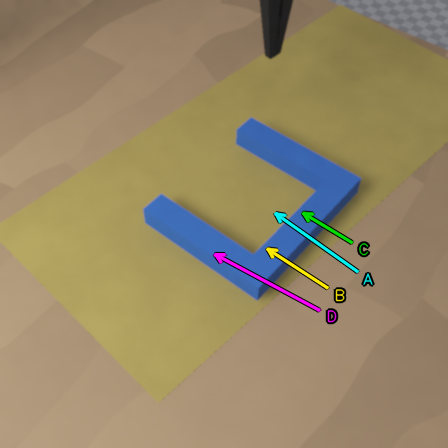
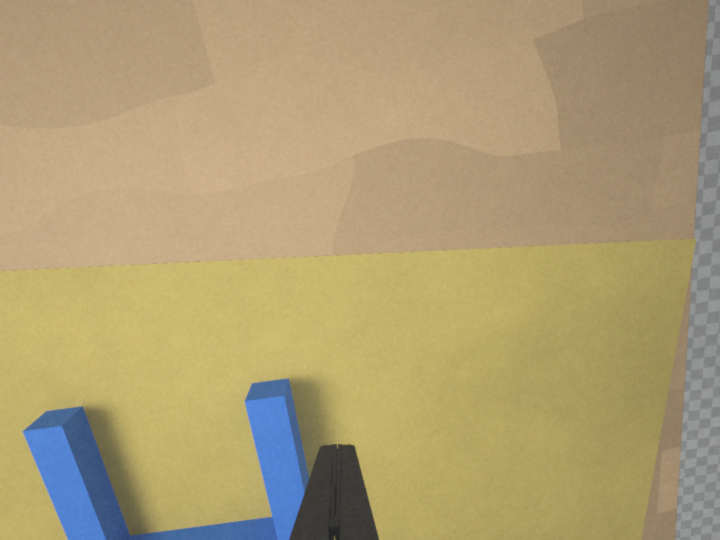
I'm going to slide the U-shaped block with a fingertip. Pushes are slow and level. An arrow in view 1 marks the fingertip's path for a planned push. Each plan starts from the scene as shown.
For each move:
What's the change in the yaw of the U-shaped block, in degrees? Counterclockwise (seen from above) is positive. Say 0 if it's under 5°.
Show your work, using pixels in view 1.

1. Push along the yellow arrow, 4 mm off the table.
Center of mass: (267, 208)
Path: (327, 287) to (268, 249)
Looking along the push, its line passes 30 mm left of the center of mass.
Pushing on the left turns it clockwise.
Answer: -11

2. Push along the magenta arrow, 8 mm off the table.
Center of mass: (267, 208)
Path: (319, 310) to (215, 254)
Looking along the push, its line passes 63 mm left of the center of mass.
Pushing on the left turns it clockwise.
Answer: -25
